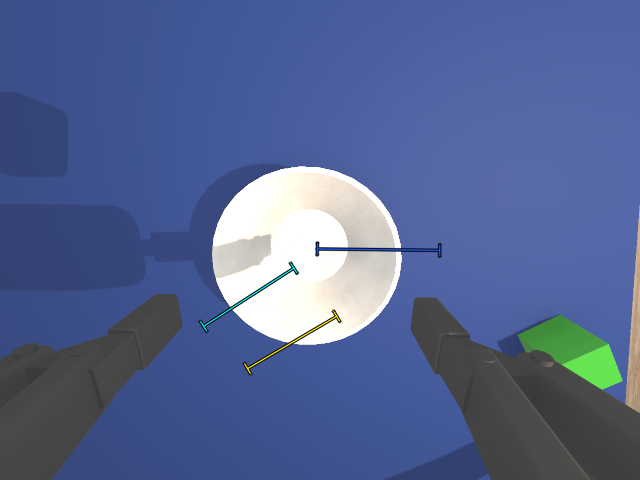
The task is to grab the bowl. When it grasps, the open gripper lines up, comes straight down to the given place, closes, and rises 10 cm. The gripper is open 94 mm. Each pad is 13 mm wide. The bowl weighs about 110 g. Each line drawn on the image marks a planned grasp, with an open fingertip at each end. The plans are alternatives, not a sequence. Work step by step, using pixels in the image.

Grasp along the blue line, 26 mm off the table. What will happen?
Open fingertips: (317, 248) and (439, 250)
Way in: clear.
The fingers overlap it by 19 mm from their tips.
Width at the pads: 17 mm
Once gripped, the pads press on it about 20° from head-on.
Weight: about 110 g
Center of mass: (308, 253), 58 mm horizontally from the middle of where it's gripped
That's more twist than the pads can resist.
Answer: It swings in the fingers, since they grip too far from its center of mass.

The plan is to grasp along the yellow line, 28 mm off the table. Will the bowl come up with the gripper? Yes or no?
Open fingertips: (247, 368) and (336, 316)
Way in: a finger hits the bowl at (344, 334).
Answer: No
